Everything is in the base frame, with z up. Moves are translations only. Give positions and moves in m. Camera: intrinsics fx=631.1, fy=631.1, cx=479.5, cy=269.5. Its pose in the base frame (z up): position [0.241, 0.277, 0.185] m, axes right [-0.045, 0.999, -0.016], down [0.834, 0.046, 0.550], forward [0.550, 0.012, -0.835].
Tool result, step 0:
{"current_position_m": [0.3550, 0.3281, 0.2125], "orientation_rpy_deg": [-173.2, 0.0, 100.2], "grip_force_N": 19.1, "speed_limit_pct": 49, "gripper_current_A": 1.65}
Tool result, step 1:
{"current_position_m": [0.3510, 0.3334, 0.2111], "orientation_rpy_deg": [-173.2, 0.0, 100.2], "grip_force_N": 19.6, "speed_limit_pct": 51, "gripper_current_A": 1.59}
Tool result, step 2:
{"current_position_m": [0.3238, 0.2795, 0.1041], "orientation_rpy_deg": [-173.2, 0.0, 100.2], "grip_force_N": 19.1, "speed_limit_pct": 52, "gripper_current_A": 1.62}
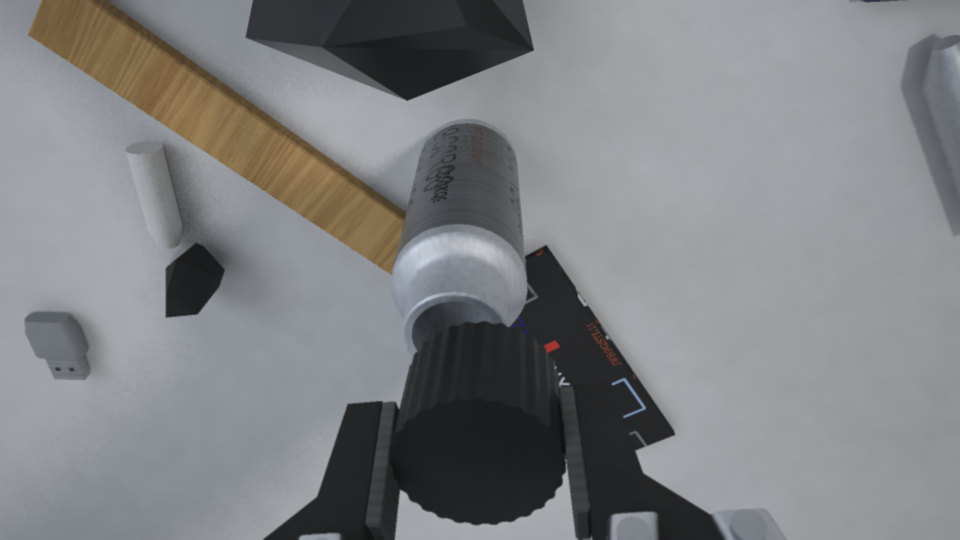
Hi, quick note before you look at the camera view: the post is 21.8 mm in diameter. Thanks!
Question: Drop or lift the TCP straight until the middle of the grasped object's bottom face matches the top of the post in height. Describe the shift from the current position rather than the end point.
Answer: [0.0000, 0.0000, -0.0119]

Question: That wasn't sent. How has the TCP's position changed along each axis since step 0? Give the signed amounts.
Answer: [-0.0312, -0.0486, -0.1084]
